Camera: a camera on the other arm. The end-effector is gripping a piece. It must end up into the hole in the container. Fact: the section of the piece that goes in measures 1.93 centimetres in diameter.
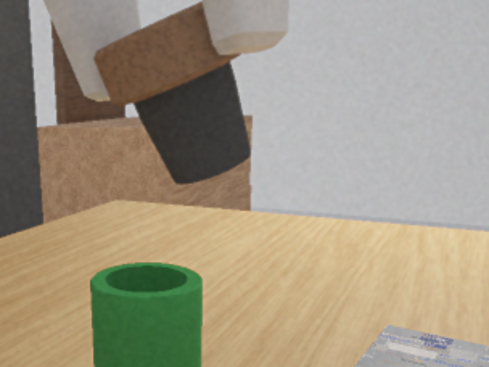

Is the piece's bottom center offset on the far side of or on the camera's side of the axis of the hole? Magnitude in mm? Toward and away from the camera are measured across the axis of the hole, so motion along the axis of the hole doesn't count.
12.1 mm to the camera's side

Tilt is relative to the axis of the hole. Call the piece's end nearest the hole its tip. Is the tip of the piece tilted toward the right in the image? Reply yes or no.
yes
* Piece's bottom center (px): x=212, y=167
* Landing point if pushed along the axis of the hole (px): x=209, y=296
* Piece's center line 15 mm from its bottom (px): x=185, y=95
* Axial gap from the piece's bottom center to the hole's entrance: 27.5 mm
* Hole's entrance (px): x=146, y=278
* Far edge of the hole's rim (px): x=148, y=265
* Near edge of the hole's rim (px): x=143, y=292
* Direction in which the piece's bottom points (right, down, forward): [0.39, 0.87, 0.29]

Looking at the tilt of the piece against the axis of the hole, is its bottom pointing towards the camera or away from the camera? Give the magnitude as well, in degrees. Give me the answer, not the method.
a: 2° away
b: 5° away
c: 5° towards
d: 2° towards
b

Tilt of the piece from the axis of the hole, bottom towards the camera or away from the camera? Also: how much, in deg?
5° away
